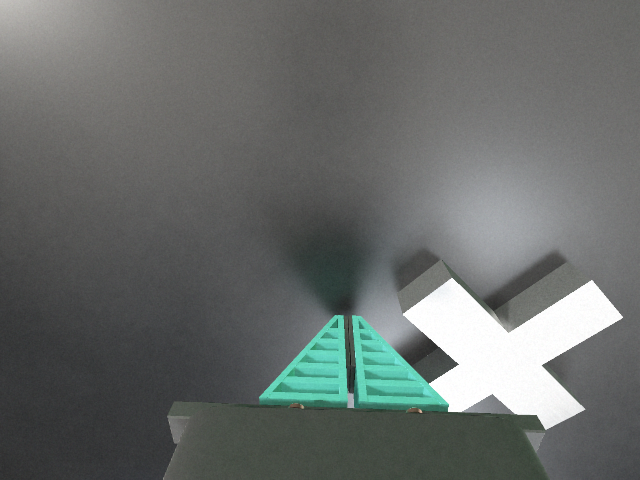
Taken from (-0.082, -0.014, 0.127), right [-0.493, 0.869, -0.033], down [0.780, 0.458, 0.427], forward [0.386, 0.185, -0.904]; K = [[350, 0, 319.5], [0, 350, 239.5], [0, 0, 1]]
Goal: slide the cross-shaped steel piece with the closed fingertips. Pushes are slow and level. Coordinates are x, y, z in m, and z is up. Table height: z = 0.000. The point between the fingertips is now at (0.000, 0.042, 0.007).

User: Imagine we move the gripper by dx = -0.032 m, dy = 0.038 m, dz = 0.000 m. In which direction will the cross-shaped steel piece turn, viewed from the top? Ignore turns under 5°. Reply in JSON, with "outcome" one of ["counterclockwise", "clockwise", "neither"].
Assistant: {"outcome": "clockwise"}
